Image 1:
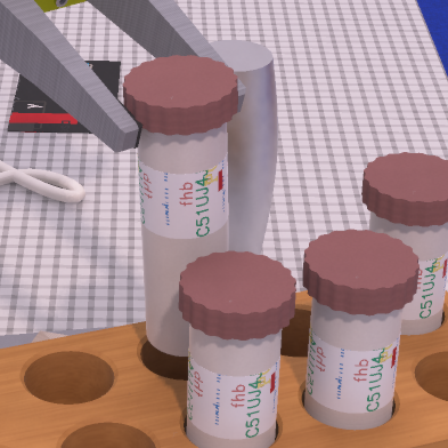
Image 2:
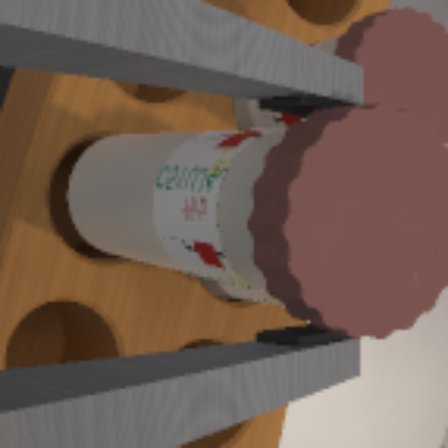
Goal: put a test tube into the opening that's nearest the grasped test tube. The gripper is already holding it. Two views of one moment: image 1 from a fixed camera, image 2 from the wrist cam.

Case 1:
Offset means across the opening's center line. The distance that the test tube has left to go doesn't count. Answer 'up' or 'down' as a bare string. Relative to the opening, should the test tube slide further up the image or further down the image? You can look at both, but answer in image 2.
down

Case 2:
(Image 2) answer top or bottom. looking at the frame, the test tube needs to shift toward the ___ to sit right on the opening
bottom

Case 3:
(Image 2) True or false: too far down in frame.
False

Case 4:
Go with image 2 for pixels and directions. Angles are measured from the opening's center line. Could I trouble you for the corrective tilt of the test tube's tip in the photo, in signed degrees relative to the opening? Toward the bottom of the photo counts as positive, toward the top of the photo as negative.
+4°

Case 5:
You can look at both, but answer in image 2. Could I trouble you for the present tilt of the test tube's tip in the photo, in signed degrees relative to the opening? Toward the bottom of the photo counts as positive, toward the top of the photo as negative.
-4°
